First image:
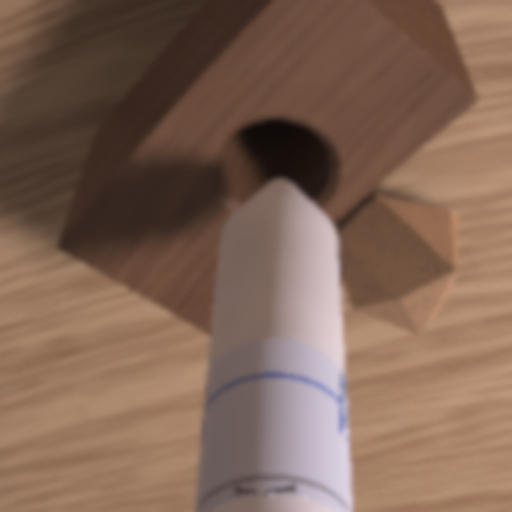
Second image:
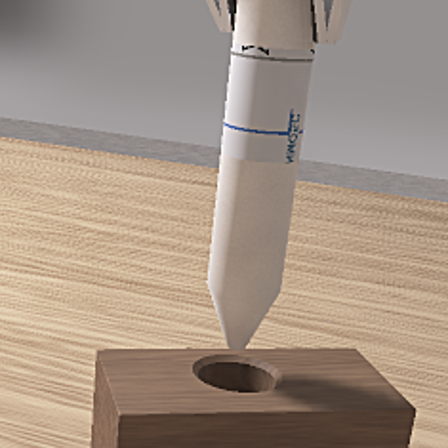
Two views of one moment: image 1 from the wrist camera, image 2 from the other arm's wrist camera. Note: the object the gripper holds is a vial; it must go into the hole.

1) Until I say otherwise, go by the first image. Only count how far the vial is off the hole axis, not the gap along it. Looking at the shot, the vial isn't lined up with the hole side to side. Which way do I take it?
Left
